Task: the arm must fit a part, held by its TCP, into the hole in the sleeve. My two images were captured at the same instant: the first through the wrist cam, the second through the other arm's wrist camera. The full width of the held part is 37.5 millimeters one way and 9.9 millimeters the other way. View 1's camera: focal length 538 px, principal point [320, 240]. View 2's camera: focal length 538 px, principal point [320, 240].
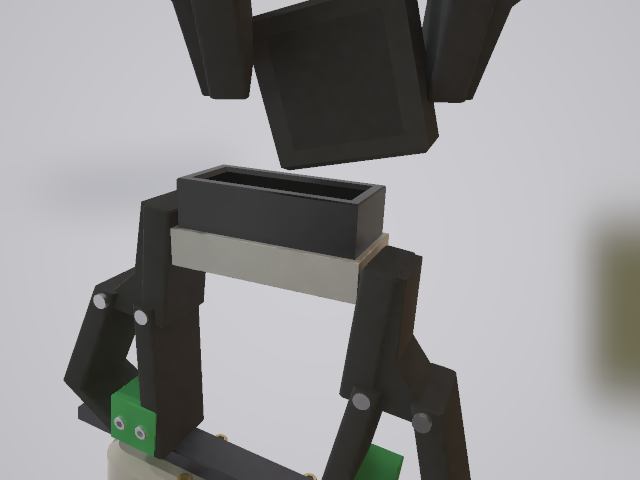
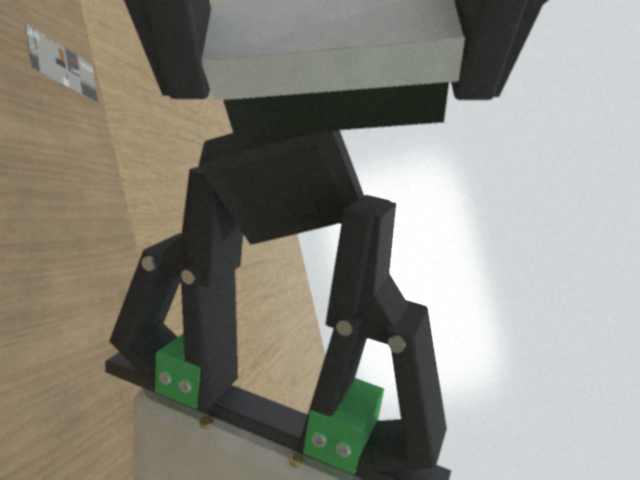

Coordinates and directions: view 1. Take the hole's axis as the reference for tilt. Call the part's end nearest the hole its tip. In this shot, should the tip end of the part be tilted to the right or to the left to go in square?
It should be tilted to the left.
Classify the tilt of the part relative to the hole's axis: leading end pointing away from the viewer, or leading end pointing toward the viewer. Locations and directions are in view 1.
Away
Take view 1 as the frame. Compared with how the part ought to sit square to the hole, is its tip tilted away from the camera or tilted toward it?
Away from the camera
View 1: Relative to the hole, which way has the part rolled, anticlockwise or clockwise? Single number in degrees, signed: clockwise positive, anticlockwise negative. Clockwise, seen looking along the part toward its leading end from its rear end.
+1
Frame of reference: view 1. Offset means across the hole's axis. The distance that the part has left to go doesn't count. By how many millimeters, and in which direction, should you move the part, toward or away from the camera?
8.0 mm away from the camera
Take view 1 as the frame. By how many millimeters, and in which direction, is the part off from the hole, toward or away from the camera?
8.0 mm toward the camera
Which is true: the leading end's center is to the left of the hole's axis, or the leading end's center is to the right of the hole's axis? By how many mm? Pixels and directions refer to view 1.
18.9 mm right
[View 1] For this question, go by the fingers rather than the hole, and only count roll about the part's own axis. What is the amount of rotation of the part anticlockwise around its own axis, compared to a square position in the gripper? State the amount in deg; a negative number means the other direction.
-24
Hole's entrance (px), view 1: [281, 181]
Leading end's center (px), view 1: [358, 157]
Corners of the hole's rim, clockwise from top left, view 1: [197, 176], [227, 167], [367, 186], [348, 198]
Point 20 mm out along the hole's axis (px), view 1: [283, 102]
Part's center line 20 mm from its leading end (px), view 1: [340, 73]
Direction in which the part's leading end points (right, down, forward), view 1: [0.23, 0.91, 0.35]
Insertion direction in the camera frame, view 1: [-0.04, 0.94, 0.33]
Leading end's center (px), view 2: [261, 131]
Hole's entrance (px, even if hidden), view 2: [336, 100]
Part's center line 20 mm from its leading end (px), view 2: [289, 185]
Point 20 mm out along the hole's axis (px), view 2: [341, 156]
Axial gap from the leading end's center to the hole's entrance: 8.5 mm
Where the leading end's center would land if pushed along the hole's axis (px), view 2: [255, 107]
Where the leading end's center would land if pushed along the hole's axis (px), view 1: [356, 192]
